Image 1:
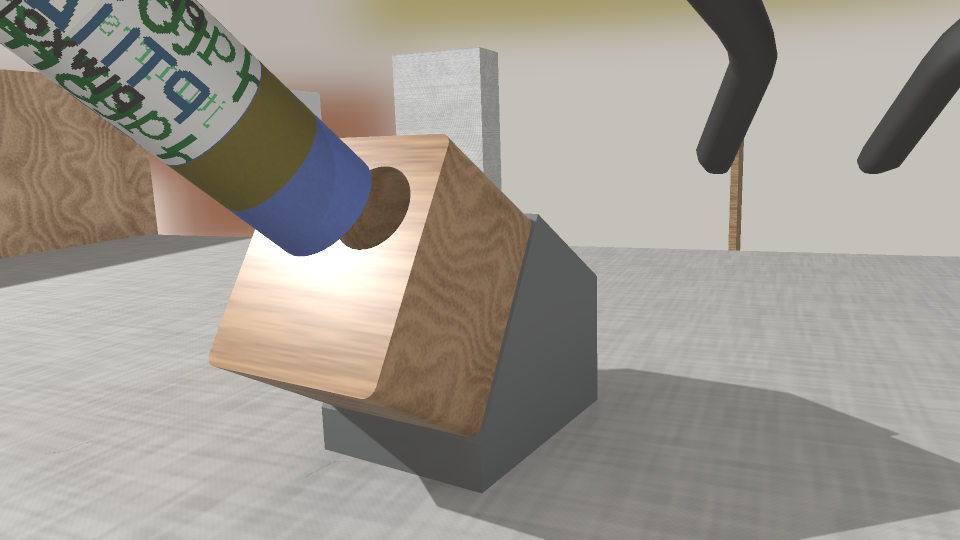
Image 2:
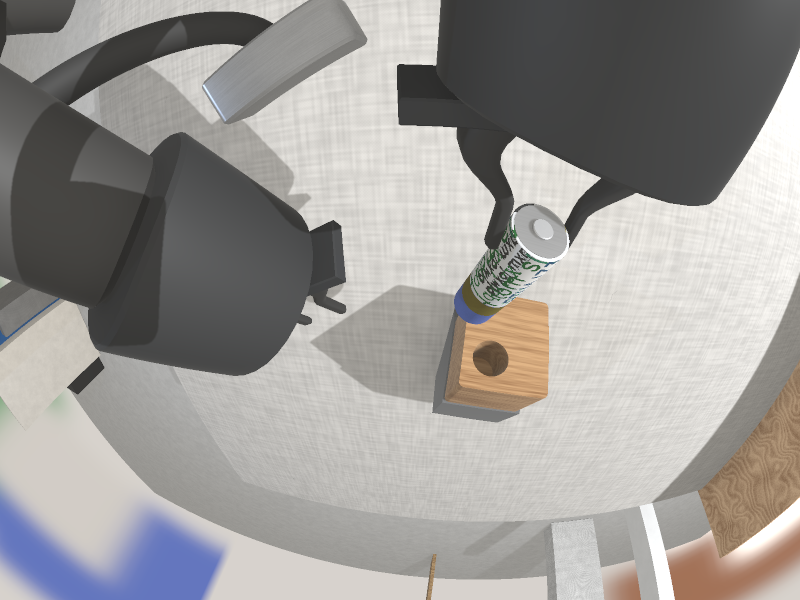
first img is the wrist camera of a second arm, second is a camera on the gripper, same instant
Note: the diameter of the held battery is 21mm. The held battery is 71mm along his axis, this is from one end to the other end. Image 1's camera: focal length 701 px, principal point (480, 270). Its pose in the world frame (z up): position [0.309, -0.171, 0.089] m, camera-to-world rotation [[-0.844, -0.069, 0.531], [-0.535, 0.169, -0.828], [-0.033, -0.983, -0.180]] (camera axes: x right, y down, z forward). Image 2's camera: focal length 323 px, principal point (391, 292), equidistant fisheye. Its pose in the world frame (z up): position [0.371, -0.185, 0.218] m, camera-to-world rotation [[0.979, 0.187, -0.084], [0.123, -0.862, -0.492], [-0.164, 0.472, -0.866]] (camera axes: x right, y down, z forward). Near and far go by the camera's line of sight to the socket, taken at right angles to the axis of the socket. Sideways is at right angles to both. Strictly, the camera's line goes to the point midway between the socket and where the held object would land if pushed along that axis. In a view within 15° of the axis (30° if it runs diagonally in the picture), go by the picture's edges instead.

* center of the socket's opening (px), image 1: (371, 207)
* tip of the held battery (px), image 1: (325, 206)
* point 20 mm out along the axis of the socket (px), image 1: (315, 165)
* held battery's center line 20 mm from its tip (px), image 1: (241, 136)
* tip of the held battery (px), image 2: (474, 304)
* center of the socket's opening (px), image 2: (490, 358)
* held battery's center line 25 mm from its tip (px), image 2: (492, 285)
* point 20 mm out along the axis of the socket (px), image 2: (502, 346)
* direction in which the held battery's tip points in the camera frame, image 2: [-0.08, 0.35, 0.93]
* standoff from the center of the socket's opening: 31.3 mm
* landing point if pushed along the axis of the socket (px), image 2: (461, 328)
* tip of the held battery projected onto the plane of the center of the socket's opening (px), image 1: (421, 271)
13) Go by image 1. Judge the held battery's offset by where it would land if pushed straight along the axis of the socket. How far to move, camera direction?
23.7 mm away from the camera.
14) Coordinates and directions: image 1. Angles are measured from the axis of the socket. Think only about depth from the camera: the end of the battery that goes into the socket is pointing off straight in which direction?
Toward the camera
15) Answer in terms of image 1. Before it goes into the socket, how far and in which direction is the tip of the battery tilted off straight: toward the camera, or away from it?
8° toward the camera
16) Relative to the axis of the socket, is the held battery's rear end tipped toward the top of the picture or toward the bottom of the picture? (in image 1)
up
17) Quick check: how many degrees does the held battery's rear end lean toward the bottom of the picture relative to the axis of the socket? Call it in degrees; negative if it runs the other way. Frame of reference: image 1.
-5
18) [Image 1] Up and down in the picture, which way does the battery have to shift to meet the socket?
Up
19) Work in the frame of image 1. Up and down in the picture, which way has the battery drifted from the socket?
Down
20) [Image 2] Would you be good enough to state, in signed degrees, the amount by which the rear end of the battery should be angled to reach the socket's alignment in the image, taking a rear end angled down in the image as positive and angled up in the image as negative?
-9°
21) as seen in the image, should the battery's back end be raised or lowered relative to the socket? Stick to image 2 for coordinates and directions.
it should be raised.
